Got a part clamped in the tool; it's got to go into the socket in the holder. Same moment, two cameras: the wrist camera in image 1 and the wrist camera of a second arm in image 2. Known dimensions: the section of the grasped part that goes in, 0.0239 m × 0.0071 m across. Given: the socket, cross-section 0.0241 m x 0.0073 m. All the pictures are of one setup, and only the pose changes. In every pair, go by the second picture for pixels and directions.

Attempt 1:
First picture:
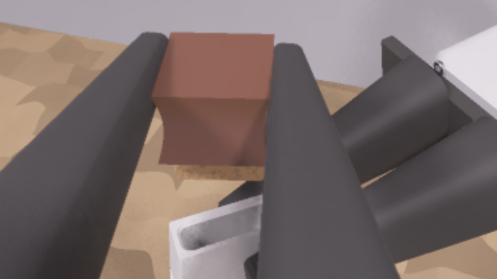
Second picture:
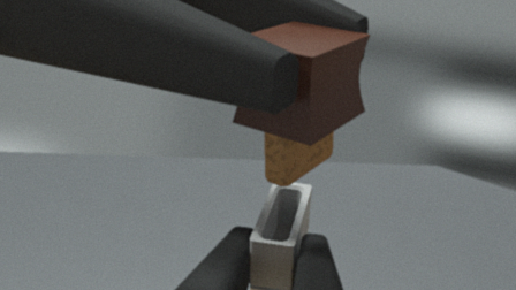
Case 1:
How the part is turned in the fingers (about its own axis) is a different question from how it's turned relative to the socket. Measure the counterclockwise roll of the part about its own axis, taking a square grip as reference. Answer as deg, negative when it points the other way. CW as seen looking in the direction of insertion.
0
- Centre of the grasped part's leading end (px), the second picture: (300, 166)
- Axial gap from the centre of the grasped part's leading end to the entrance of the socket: 14.8 mm

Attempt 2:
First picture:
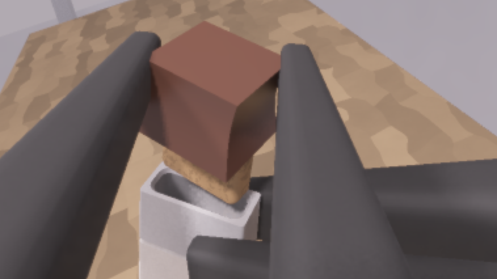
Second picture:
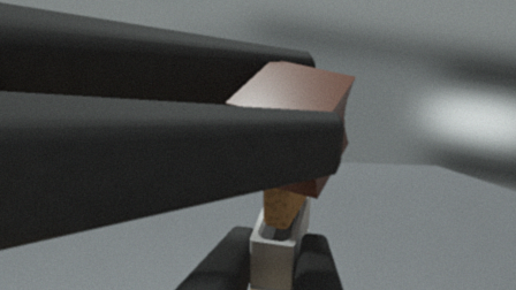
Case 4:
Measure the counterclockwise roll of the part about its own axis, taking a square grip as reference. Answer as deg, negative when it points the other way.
-29
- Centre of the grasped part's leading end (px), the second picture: (290, 201)
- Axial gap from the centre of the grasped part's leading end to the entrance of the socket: 3.4 mm

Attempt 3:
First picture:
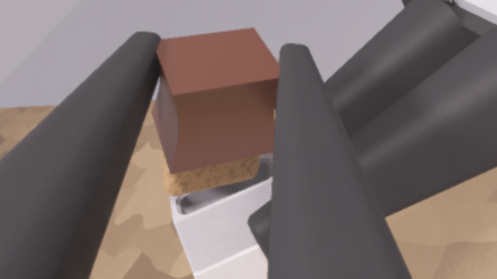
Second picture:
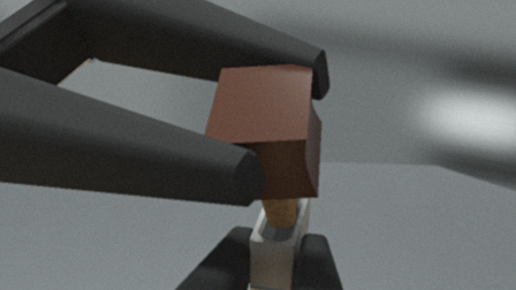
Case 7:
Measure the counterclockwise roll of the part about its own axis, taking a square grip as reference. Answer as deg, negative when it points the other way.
23
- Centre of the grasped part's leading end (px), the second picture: (285, 193)
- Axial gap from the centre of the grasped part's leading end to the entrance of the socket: 3.8 mm
